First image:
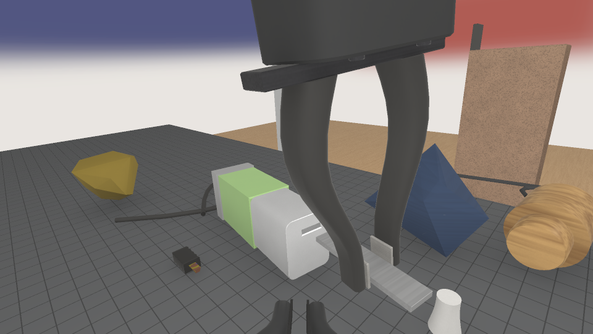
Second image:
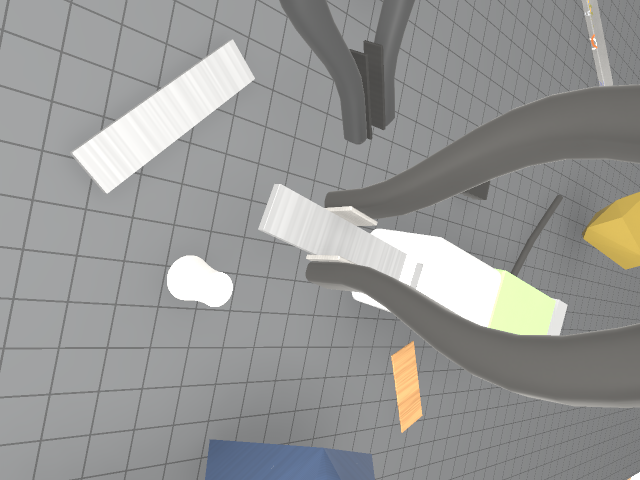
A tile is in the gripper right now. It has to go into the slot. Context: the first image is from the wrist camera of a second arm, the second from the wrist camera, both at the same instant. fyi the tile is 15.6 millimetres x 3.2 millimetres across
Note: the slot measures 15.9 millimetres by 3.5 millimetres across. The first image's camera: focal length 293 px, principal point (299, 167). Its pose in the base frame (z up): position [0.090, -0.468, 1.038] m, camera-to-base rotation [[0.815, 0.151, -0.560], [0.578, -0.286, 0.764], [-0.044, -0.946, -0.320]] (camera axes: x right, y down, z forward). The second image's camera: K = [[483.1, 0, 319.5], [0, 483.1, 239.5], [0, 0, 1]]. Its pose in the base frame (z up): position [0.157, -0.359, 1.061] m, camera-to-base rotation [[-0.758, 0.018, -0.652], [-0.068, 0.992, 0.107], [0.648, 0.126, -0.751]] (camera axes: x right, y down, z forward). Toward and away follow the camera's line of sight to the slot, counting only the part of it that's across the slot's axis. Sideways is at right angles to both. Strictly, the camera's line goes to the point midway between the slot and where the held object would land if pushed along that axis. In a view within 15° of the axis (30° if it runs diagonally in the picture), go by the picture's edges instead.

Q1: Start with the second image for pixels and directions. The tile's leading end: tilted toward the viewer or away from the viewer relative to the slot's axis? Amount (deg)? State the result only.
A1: toward, 1 deg

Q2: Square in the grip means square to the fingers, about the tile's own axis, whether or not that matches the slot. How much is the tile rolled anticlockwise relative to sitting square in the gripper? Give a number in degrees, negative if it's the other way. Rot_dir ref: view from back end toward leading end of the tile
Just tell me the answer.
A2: -6

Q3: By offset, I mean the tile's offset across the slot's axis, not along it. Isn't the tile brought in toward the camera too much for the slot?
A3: Yes

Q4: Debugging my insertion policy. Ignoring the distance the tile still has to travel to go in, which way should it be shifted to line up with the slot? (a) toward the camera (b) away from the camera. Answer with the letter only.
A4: b

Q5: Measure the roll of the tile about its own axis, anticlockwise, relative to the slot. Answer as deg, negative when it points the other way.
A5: 2

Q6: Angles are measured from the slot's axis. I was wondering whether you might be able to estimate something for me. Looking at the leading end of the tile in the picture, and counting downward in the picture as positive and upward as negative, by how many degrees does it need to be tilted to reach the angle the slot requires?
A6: -2°

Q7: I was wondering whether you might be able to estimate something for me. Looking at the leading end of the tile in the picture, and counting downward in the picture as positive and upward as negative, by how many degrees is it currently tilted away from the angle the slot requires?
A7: +2°
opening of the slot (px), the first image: (311, 228)
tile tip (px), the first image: (325, 234)
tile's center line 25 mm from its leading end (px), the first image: (353, 253)
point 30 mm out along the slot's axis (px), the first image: (342, 248)
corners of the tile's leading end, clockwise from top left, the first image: (315, 236), (334, 228), (335, 232), (315, 241)
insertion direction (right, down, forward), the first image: [-0.58, -0.24, 0.78]
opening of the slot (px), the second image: (413, 280)
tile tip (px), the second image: (398, 272)
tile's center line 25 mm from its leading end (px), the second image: (359, 252)
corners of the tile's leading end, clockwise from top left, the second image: (401, 253), (407, 254), (396, 291), (390, 289)
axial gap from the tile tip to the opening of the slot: 1.46 cm
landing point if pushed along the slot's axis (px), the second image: (418, 281)
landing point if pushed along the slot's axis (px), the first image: (311, 225)
